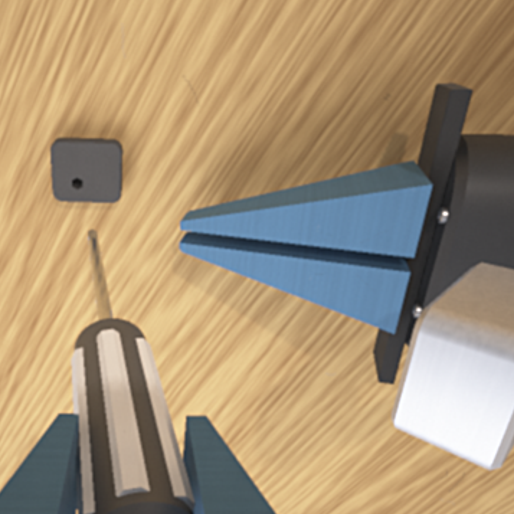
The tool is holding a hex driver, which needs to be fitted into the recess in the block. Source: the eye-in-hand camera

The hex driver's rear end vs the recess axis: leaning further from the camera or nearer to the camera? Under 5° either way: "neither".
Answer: neither

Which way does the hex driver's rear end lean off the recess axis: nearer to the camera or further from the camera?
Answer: nearer

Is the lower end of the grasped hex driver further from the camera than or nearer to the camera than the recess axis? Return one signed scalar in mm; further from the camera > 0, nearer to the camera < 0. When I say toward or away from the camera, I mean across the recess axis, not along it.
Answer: +11.6

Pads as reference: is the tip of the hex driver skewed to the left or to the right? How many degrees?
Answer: left, 7.6°

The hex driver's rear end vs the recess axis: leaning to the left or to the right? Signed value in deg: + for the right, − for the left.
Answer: +7.1

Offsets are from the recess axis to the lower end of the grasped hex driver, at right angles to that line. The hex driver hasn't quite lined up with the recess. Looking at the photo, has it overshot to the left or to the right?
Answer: It has overshot to the right.

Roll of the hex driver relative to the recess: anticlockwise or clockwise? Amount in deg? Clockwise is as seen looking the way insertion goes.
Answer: Can't tell exactly from this view: probably between 15.0° clockwise and 19.0° anticlockwise. I'd look again from closer, or from another side.
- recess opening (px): [77, 183]
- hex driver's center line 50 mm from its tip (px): [101, 291]
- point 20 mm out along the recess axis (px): [72, 199]
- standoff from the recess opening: 18.8 mm
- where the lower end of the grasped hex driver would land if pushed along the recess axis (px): [95, 217]
